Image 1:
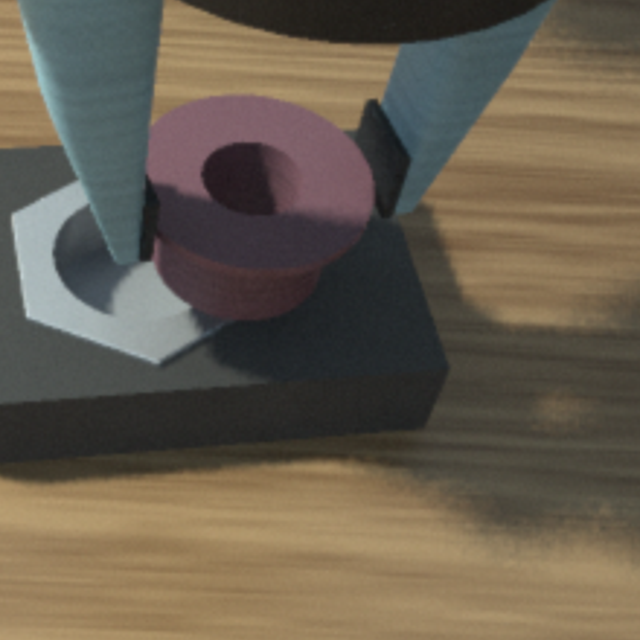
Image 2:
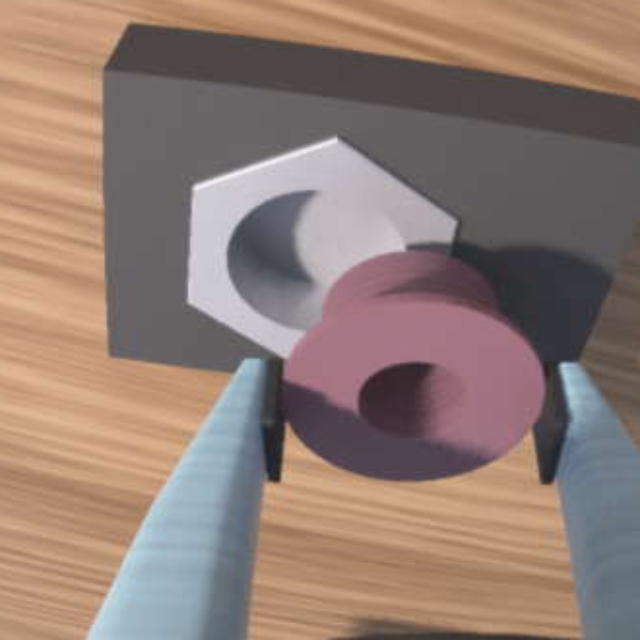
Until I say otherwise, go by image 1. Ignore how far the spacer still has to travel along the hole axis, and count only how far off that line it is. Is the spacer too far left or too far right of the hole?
right
